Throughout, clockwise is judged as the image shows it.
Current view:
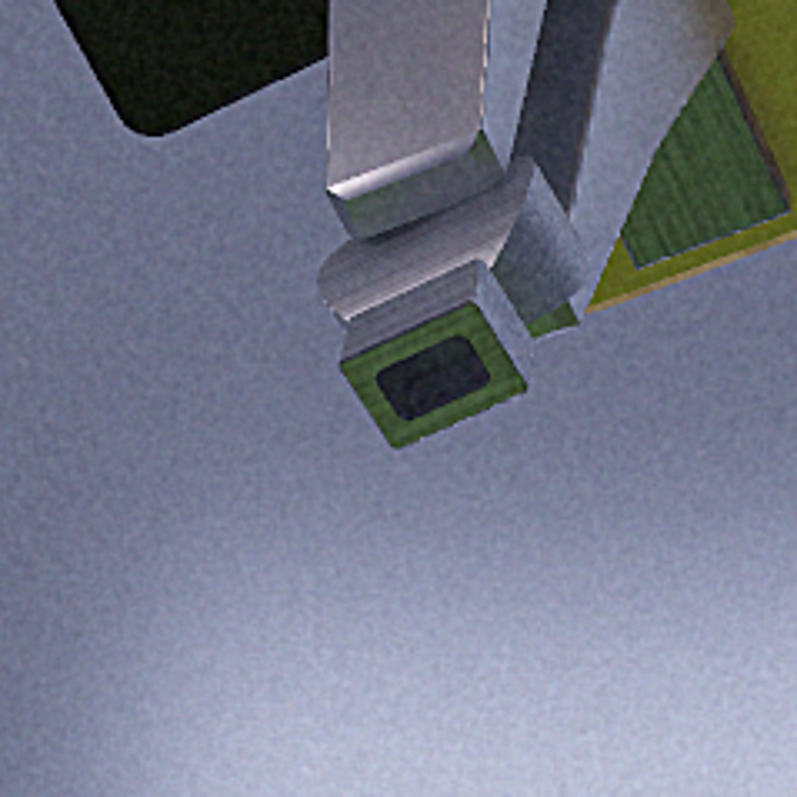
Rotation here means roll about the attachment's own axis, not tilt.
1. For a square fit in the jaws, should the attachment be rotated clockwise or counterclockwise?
clockwise
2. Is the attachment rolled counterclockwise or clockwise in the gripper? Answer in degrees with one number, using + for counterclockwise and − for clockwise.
5
